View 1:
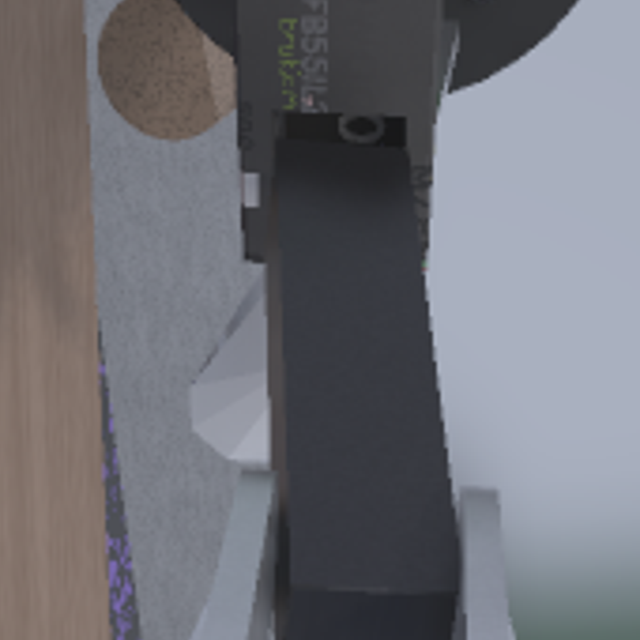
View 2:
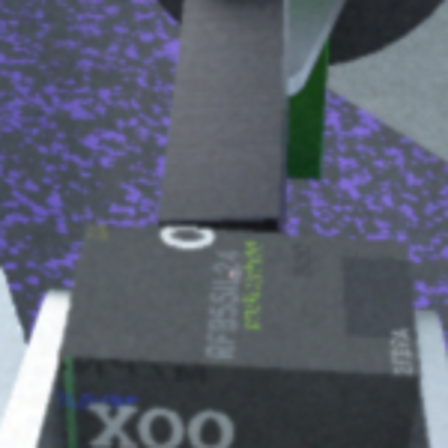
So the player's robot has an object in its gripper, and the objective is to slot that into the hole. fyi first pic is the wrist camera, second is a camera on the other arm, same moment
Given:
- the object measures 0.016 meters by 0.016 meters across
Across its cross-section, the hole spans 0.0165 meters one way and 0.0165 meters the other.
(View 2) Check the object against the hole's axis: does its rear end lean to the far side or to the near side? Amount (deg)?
6° to the near side
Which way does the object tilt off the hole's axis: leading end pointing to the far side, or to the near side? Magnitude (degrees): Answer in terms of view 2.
6° to the far side
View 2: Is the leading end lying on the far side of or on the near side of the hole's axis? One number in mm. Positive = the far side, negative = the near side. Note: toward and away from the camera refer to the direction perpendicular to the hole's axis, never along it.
0
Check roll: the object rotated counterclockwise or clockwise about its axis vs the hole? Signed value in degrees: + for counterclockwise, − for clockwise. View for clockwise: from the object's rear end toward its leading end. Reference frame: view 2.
-6
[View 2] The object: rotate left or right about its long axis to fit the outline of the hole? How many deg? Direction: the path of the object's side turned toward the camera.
6° right
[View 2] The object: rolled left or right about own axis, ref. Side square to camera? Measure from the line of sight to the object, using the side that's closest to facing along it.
Left
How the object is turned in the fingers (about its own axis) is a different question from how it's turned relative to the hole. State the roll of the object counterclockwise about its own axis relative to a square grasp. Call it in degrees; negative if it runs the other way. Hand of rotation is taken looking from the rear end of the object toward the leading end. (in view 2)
-4
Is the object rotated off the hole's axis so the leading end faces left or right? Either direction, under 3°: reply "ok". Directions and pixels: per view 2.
ok
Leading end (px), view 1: (334, 199)
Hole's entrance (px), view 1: (338, 173)
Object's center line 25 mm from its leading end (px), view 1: (343, 326)
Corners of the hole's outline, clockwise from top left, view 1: (272, 111), (404, 117), (400, 231), (275, 225)
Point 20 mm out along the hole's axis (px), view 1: (327, 266)
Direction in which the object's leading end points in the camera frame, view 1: [-0.05, -0.77, 0.64]
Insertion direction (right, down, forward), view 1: [0.06, -0.76, 0.64]
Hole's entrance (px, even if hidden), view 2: (203, 305)
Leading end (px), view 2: (222, 265)
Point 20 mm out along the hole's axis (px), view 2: (211, 221)
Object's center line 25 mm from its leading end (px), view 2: (230, 154)
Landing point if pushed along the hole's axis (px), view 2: (219, 305)
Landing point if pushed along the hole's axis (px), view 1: (339, 158)
